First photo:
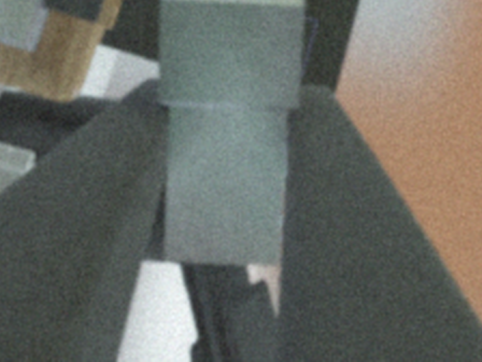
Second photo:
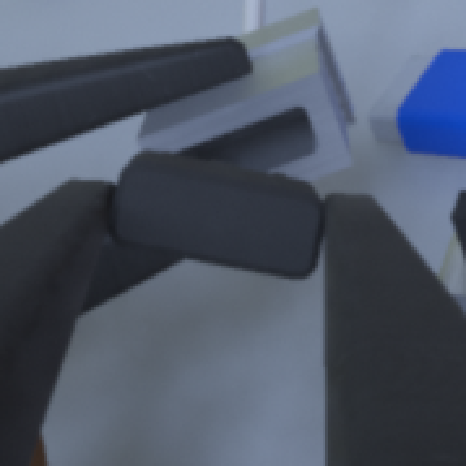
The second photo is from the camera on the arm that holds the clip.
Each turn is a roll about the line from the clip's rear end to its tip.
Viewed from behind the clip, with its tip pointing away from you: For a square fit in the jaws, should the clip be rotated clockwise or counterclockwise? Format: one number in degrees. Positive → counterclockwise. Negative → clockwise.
8
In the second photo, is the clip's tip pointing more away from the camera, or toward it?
Away
